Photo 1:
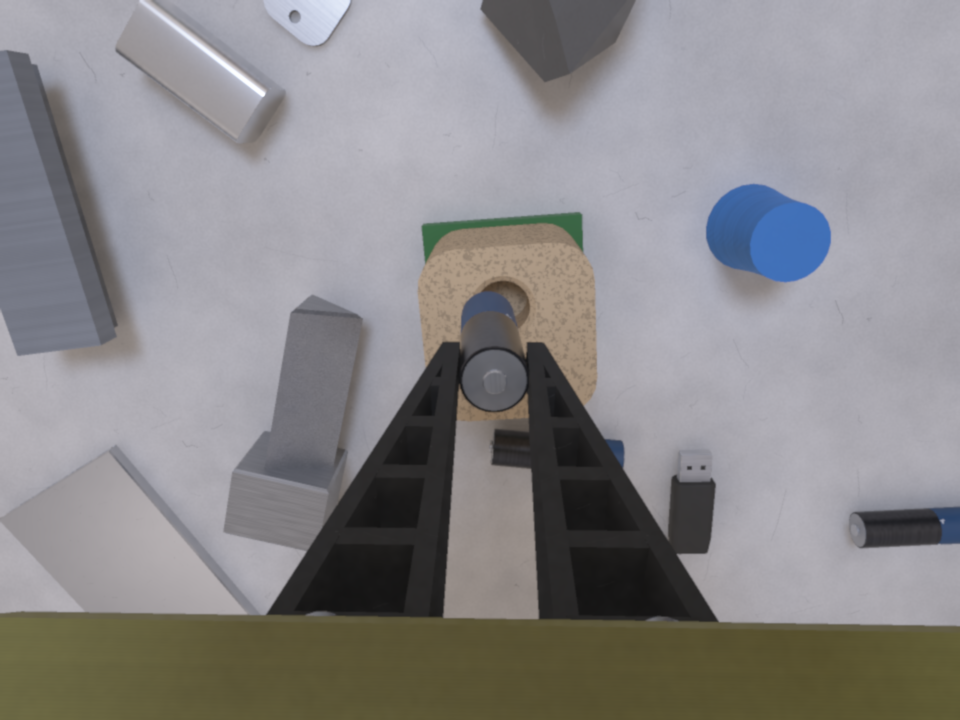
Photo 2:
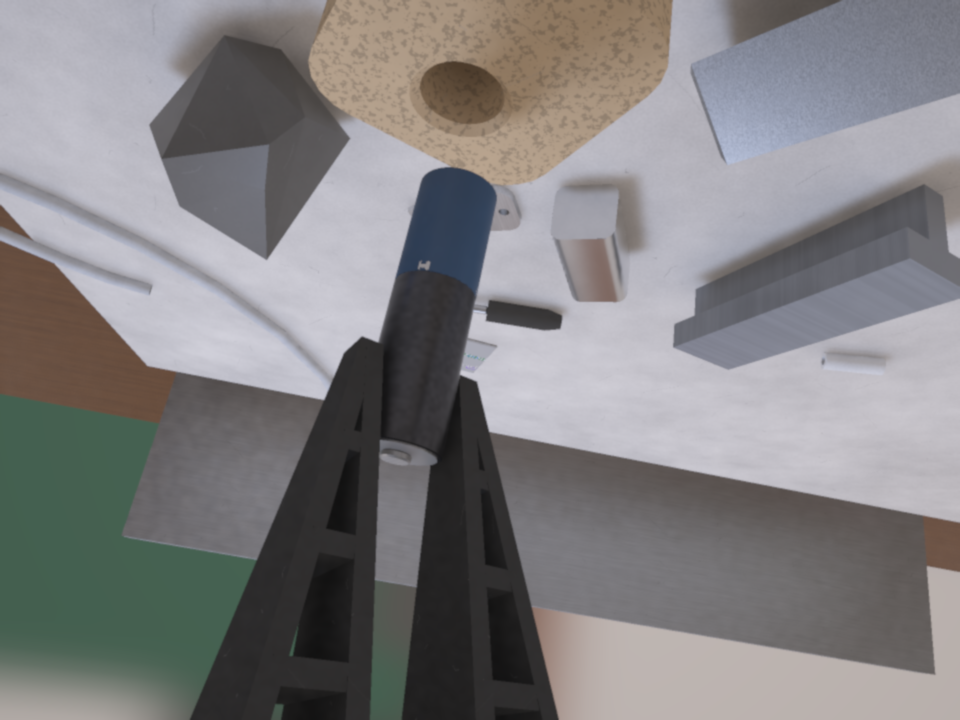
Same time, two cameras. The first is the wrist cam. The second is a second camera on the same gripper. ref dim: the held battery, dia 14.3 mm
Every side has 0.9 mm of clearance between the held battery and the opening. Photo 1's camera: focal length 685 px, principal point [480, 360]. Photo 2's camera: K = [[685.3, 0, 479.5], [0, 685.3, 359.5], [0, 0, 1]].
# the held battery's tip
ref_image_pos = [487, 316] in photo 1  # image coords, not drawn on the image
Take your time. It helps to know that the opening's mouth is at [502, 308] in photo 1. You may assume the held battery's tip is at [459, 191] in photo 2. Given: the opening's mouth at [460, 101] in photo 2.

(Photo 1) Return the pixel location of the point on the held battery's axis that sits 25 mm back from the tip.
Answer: [490, 344]

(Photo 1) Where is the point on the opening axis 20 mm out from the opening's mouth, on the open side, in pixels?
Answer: [503, 326]

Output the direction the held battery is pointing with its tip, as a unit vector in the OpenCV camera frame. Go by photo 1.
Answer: [-0.02, -0.32, 0.95]

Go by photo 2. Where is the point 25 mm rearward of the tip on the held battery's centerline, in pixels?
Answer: [430, 311]

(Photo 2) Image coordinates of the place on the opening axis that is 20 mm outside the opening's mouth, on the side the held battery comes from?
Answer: [442, 190]

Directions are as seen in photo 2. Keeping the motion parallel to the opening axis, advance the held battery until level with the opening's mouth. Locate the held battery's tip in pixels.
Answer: [473, 118]

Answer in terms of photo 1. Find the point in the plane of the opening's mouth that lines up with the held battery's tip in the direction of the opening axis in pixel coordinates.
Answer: [488, 302]

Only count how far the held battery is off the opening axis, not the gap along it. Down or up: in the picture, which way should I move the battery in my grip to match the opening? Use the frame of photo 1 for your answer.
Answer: down

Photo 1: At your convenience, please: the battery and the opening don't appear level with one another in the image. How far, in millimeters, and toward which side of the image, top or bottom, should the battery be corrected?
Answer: Toward the bottom, 1.9 mm

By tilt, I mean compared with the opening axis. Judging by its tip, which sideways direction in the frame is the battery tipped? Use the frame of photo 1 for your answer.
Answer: Left

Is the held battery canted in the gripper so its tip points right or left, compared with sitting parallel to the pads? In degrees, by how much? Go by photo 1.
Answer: 2° left

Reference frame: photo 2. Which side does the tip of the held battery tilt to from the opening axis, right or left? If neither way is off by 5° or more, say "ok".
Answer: ok

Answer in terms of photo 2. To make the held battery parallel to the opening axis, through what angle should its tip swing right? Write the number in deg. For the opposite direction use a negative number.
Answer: -2
